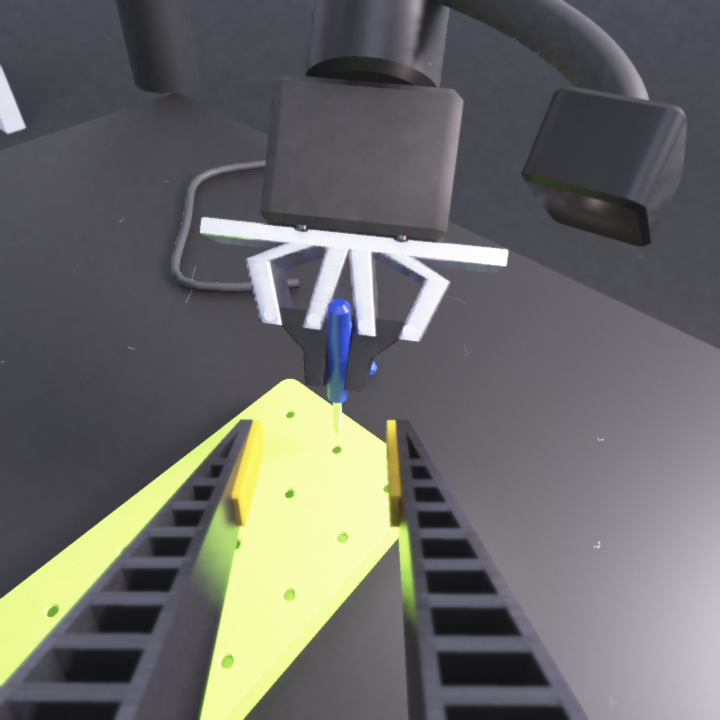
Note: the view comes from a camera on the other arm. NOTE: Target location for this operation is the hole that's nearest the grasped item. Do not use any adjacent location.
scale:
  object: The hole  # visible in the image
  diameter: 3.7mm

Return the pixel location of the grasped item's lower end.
(336, 434)
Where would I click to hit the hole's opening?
(335, 449)
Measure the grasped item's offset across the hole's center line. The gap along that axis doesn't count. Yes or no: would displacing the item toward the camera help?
Yes
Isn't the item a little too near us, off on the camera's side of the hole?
No
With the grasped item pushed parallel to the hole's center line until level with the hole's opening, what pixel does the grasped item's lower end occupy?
(336, 446)
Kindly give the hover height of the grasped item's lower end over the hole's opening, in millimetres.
8 mm
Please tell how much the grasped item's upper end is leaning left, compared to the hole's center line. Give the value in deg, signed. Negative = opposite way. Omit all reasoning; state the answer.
0
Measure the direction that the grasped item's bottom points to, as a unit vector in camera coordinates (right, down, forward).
[-0.04, 0.68, 0.73]
